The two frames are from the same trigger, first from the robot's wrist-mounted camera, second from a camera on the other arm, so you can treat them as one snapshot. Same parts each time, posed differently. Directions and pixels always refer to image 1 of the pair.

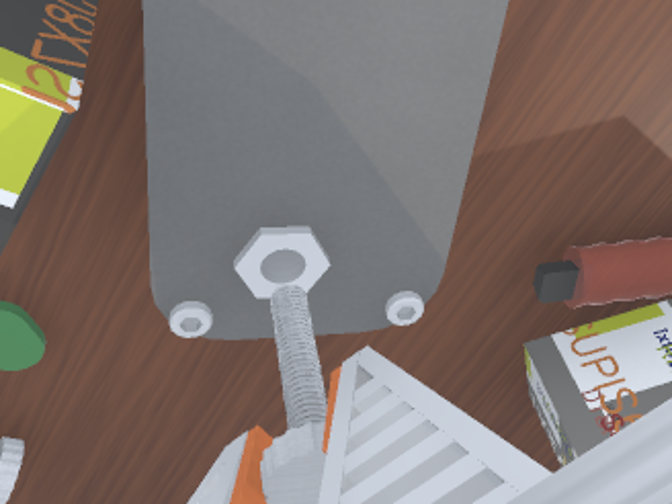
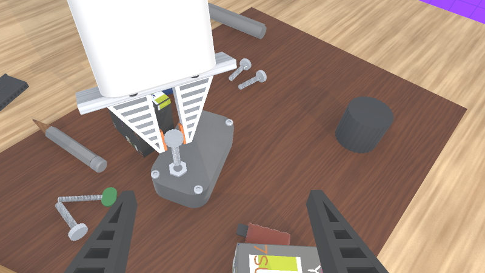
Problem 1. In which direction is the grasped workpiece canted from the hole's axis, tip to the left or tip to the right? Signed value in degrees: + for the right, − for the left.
0
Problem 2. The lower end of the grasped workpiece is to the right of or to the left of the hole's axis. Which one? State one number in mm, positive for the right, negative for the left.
0.0

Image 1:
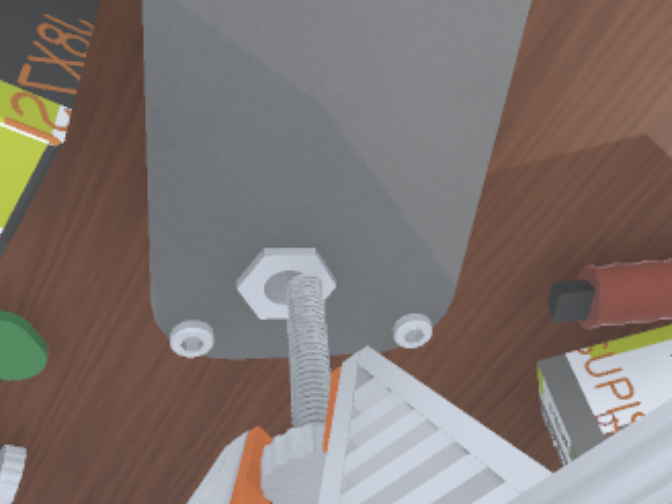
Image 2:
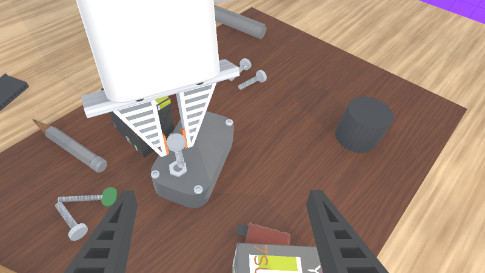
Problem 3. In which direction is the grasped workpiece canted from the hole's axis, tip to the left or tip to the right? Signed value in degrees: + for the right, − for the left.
3
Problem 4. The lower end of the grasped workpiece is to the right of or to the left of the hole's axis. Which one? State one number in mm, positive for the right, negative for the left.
2.3

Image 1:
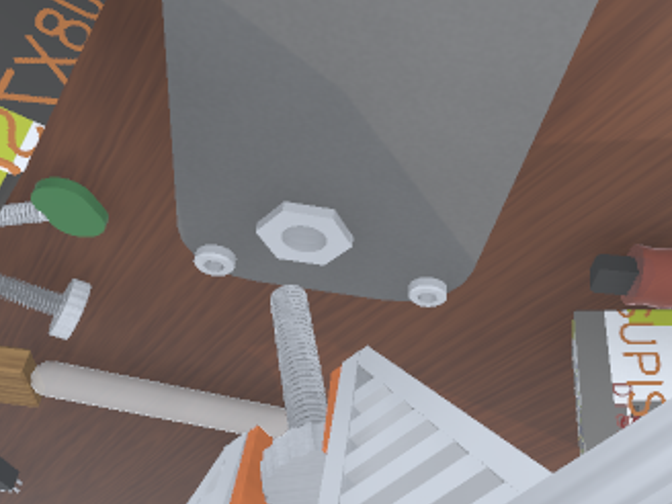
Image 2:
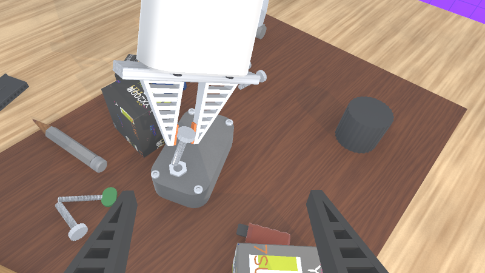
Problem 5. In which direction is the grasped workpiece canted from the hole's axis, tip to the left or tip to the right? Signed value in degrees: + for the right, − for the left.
-13
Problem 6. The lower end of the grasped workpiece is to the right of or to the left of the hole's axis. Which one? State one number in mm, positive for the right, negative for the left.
-0.8

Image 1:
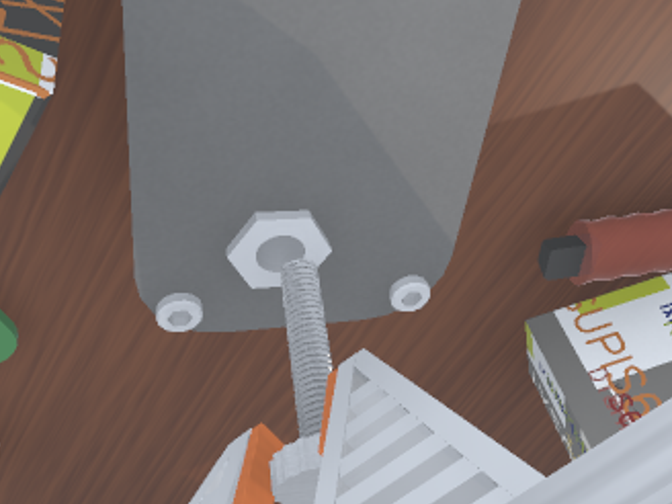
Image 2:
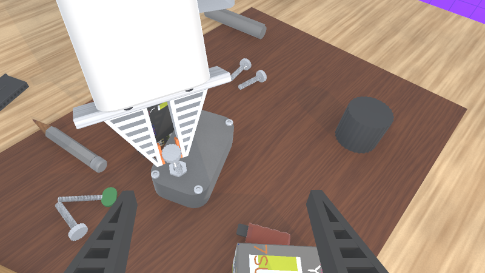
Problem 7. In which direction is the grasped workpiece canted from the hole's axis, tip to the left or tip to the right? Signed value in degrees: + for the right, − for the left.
5
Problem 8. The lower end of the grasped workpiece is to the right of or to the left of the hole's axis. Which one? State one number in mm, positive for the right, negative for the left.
1.8

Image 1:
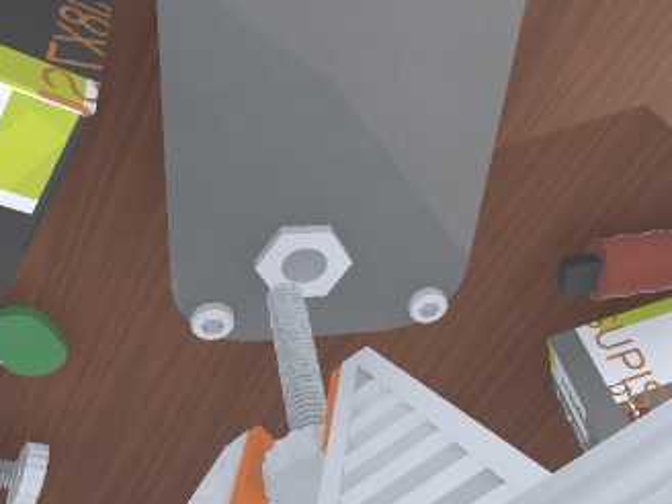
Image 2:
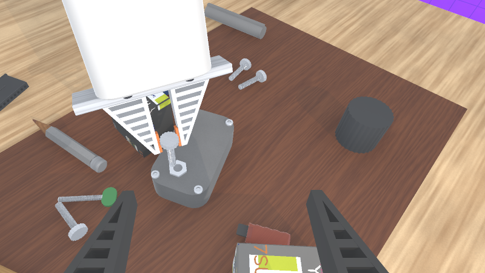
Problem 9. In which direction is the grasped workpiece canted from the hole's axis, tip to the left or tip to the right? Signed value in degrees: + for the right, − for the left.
-1
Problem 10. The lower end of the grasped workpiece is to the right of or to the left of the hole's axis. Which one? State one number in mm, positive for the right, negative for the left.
-3.3

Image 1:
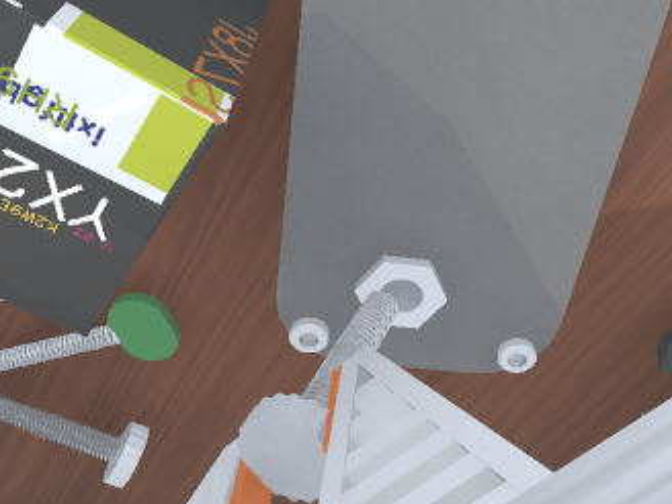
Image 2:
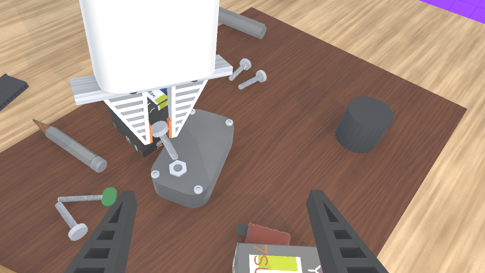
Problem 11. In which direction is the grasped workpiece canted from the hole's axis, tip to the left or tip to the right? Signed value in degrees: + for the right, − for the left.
20
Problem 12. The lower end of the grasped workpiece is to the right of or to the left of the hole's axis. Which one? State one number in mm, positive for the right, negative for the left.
-2.7
